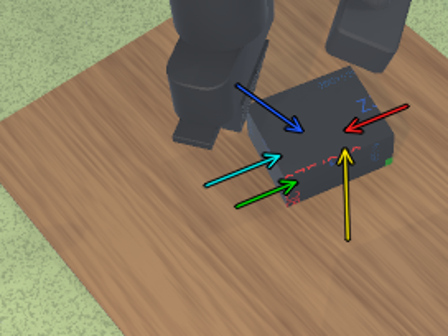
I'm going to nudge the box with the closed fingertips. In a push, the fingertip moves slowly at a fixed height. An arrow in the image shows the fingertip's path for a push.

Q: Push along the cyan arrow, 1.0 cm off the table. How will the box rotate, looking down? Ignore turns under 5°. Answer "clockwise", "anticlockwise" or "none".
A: none
